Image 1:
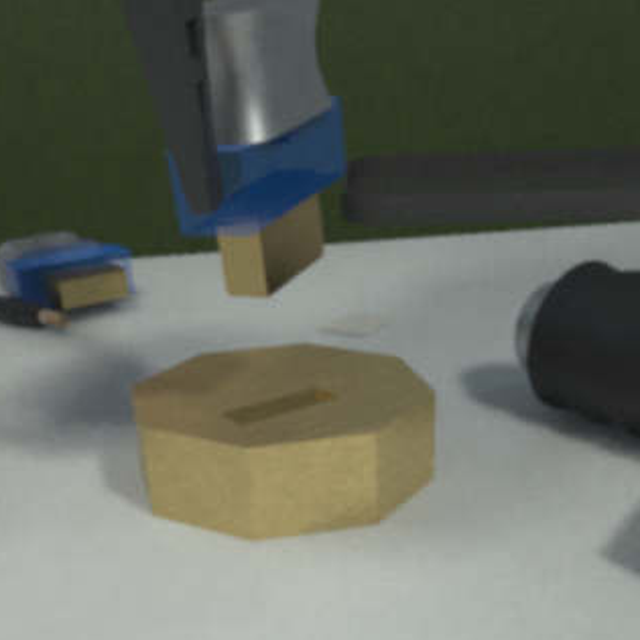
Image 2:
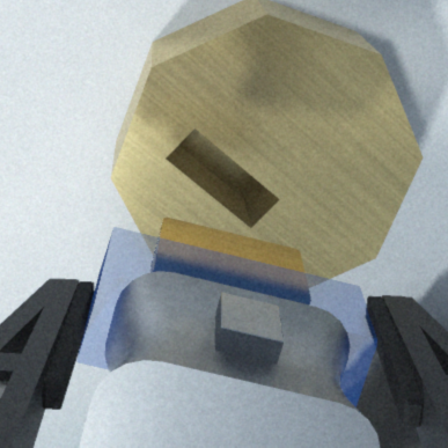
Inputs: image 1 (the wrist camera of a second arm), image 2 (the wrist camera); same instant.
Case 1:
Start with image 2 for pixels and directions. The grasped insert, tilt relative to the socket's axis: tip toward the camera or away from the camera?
away
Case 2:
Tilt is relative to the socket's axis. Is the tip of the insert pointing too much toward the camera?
No
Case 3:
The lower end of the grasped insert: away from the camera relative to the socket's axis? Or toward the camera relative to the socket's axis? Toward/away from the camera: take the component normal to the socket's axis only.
away
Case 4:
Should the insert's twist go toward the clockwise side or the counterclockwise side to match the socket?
clockwise
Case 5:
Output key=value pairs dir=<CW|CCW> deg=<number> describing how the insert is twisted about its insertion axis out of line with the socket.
dir=CCW deg=28
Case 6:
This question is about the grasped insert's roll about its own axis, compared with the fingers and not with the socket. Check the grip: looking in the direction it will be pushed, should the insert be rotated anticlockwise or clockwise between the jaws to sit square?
It should be rotated anticlockwise between the jaws.
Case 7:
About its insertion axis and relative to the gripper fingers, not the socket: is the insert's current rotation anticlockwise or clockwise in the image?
clockwise
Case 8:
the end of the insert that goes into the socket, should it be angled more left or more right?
left
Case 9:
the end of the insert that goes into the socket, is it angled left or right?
right
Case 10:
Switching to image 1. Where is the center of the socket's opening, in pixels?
[280, 405]
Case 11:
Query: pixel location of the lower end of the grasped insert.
[277, 275]
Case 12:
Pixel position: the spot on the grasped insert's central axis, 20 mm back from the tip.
[264, 172]
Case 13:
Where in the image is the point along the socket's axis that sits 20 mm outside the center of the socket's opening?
[275, 313]
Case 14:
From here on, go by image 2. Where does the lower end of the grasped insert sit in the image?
[225, 253]
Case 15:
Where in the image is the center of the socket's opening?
[223, 179]
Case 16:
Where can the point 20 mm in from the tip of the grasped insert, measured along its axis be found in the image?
[226, 315]
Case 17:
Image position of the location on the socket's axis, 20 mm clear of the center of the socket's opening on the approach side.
[232, 224]
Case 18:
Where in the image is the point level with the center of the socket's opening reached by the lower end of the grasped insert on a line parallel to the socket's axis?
[214, 185]
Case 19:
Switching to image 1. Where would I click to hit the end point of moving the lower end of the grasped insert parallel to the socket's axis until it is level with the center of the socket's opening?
[283, 408]
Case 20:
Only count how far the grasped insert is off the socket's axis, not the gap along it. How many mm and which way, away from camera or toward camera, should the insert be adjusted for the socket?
2.3 mm away from the camera.
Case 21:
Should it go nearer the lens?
No
